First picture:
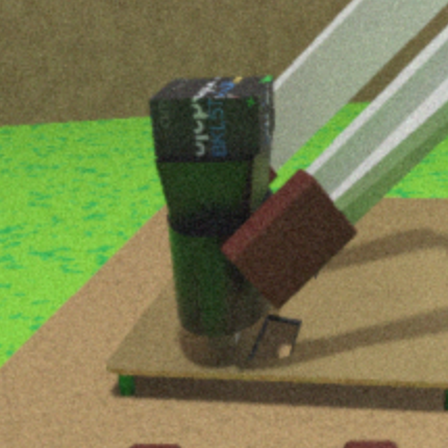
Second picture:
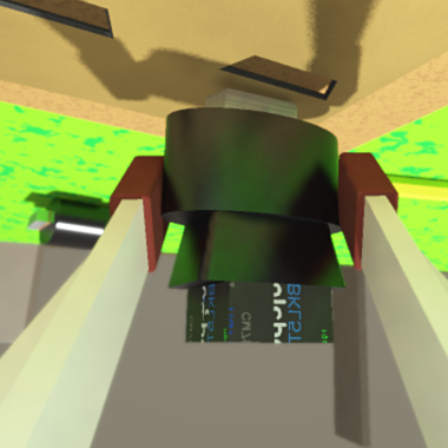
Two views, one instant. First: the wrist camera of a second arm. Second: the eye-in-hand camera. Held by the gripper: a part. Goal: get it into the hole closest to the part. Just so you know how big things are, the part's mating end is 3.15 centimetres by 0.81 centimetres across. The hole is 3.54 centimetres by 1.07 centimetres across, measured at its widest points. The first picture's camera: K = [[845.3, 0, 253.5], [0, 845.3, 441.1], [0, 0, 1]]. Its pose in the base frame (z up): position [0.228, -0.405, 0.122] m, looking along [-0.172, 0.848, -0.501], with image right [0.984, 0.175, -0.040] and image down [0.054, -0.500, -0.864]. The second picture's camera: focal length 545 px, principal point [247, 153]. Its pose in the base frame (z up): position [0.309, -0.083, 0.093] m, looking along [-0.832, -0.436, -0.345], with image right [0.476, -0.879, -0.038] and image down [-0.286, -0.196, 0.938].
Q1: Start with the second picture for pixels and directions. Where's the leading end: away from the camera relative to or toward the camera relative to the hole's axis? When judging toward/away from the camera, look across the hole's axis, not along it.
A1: Away

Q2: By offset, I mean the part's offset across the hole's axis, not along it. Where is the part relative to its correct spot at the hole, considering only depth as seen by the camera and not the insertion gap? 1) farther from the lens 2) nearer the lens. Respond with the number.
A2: 1

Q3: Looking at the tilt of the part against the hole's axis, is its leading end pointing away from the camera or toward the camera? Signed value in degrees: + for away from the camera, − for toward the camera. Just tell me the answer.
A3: -1

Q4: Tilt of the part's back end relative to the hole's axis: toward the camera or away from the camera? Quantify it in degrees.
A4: 1° away

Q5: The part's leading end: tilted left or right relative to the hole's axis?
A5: Left
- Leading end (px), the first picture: [230, 328]
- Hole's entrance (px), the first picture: [277, 336]
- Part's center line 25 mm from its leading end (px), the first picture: [225, 253]
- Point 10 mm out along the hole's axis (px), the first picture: [276, 307]
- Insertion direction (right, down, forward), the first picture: [0.04, 0.86, 0.50]
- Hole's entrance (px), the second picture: [286, 77]
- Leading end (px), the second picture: [256, 100]
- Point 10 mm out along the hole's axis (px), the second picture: [285, 108]
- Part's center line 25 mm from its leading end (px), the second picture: [256, 175]
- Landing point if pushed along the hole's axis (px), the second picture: [256, 95]
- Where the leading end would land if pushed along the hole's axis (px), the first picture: [230, 333]
